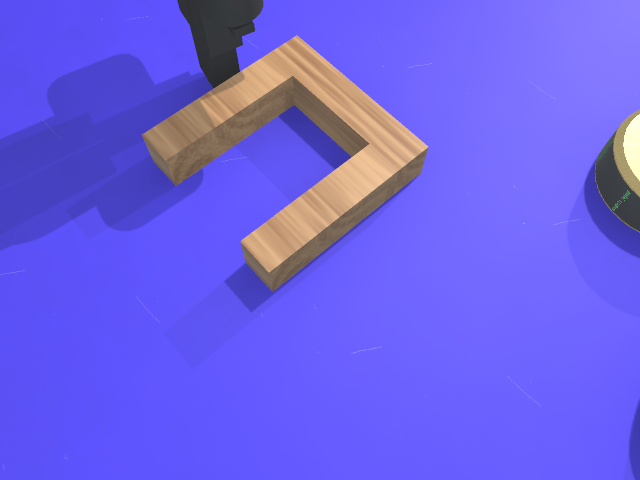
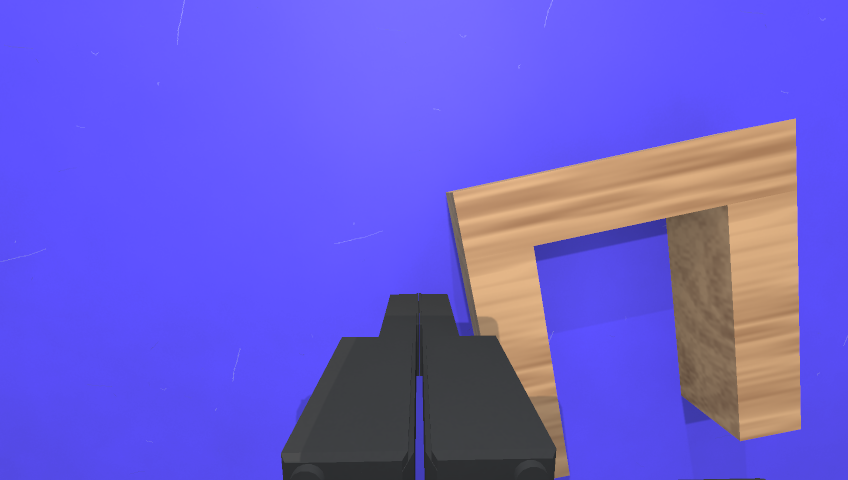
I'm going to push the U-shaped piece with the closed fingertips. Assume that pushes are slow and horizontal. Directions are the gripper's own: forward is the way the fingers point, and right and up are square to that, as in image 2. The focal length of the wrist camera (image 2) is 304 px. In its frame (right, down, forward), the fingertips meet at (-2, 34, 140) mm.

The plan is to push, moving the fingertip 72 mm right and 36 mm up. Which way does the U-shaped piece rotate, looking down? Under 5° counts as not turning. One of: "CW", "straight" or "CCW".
CW

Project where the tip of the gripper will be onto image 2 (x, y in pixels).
(580, 235)

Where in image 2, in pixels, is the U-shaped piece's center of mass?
(613, 281)

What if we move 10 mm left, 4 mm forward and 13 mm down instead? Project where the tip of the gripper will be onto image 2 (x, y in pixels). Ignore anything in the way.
(398, 337)

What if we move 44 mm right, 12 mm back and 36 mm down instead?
(518, 401)

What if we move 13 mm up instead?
(418, 285)
